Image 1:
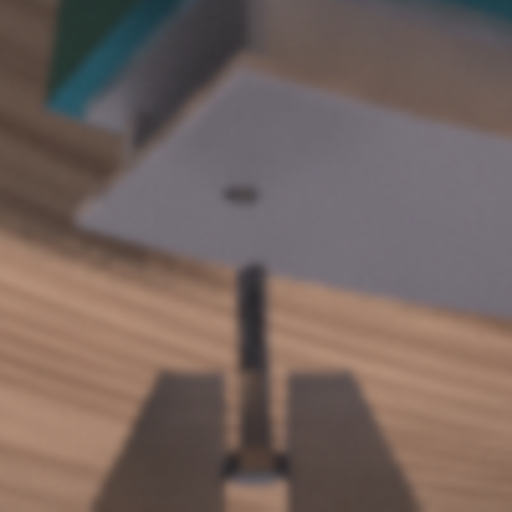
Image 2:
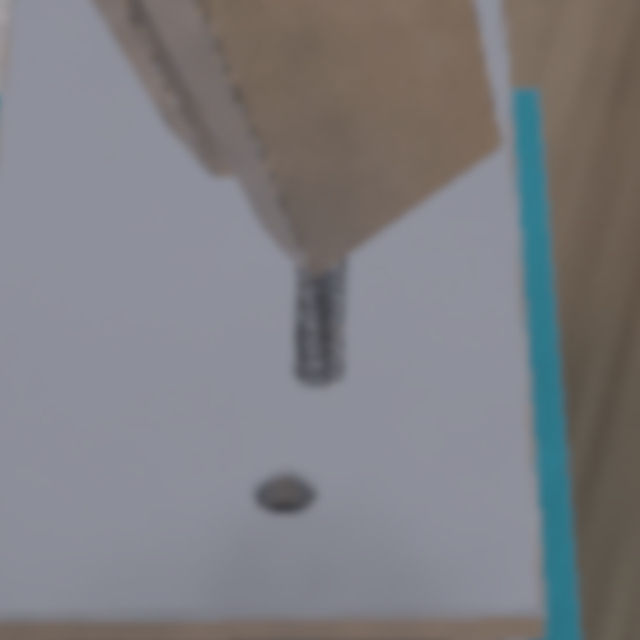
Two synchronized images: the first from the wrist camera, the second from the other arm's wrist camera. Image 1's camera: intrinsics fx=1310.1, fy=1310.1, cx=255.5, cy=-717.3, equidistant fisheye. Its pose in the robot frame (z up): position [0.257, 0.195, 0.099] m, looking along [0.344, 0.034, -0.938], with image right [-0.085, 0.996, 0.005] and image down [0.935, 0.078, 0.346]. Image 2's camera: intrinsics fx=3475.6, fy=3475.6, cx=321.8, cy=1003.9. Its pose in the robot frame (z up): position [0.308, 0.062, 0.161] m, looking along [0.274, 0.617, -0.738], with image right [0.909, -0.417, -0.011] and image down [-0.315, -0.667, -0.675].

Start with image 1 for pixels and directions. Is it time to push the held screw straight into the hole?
No. Tilt the held screw's rear end 3° towards the camera, pivoting on its leading end. Move the held screw 0.9 mm left and 2.8 mm towards the camera. Then guide it straight in.
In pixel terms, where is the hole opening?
[241, 196]
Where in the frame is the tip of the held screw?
[251, 268]
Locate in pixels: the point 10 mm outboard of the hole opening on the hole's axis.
[241, 287]
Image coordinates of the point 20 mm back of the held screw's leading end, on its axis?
[256, 464]
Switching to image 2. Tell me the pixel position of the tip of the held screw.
[318, 374]
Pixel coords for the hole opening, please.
[284, 491]
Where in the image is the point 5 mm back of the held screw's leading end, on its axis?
[320, 298]
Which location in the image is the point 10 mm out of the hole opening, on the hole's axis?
[281, 348]
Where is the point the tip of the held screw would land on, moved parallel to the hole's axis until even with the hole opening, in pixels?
[320, 467]
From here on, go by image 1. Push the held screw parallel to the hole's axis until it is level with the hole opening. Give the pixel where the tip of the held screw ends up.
[251, 210]
